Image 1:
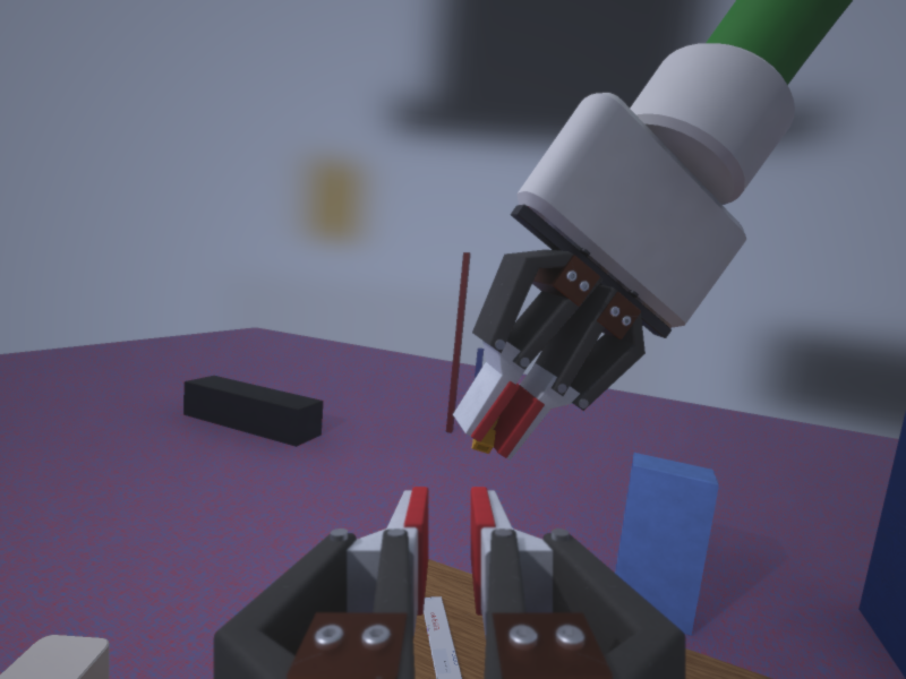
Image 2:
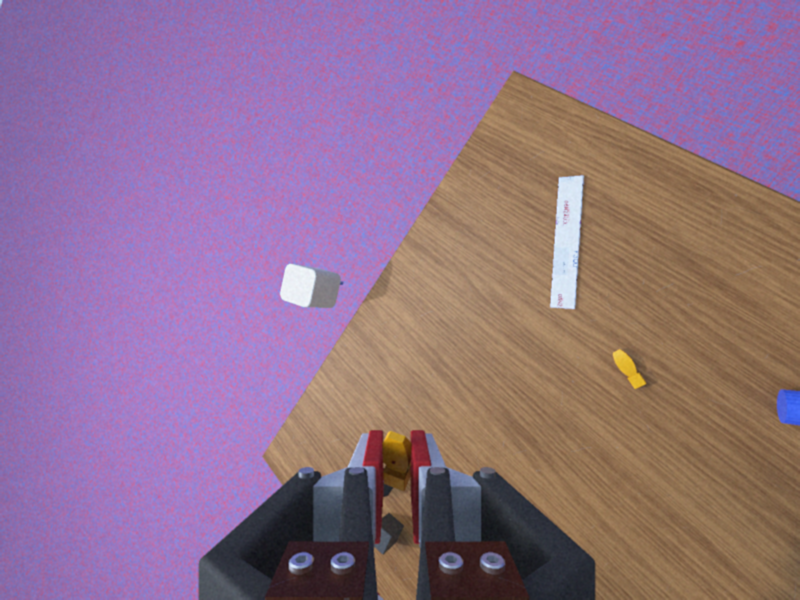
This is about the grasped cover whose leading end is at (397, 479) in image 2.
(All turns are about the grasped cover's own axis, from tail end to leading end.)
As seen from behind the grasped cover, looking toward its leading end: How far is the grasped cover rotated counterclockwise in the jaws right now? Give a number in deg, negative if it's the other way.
-23
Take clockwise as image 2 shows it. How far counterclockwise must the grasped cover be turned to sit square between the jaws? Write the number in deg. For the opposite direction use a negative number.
+23
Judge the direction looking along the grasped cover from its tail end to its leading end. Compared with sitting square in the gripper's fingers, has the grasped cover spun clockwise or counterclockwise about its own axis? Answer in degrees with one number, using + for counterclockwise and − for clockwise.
-23
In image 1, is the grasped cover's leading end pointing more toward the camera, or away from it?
Toward
